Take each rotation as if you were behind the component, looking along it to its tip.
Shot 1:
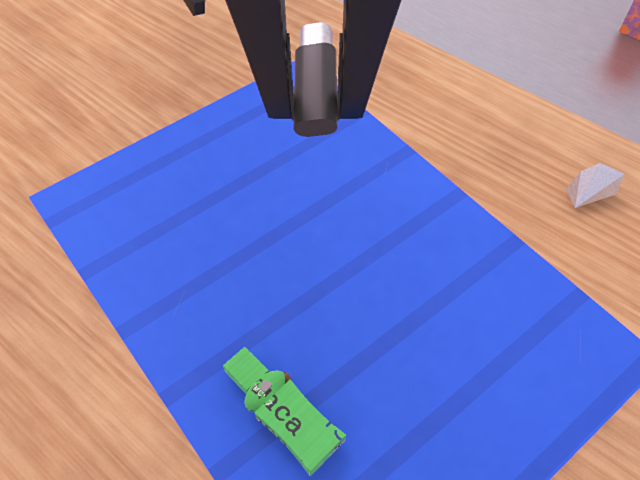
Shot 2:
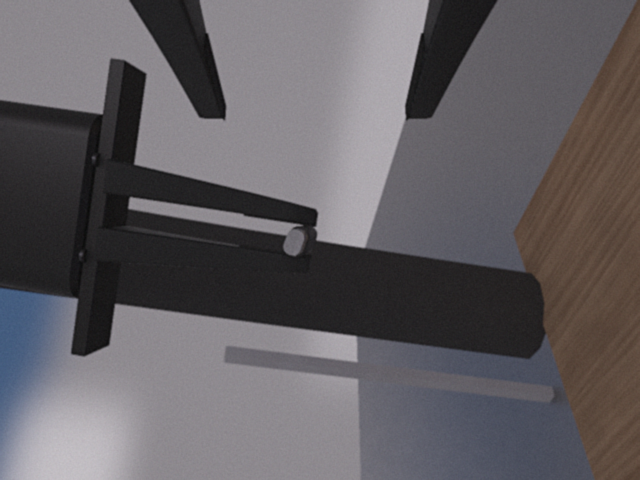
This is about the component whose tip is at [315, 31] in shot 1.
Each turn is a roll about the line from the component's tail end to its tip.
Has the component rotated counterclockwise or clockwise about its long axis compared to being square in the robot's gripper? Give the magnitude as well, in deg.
12 deg counterclockwise
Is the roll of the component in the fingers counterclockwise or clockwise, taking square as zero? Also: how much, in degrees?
12 deg counterclockwise
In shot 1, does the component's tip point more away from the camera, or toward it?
away
